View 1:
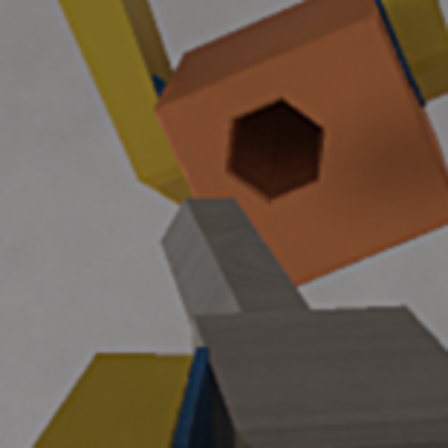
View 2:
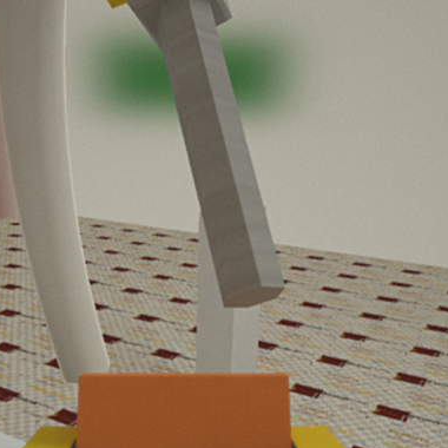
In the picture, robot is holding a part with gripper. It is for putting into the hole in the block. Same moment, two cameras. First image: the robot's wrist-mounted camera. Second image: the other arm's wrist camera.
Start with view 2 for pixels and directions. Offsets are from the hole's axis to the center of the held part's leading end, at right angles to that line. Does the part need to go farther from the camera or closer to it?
Closer to the camera, by 4.2 mm.
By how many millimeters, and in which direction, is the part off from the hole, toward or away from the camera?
4.2 mm away from the camera
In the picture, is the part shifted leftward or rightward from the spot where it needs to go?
It's shifted rightward.
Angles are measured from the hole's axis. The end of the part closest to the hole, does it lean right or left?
It leans right.
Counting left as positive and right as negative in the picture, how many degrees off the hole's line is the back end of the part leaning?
12°
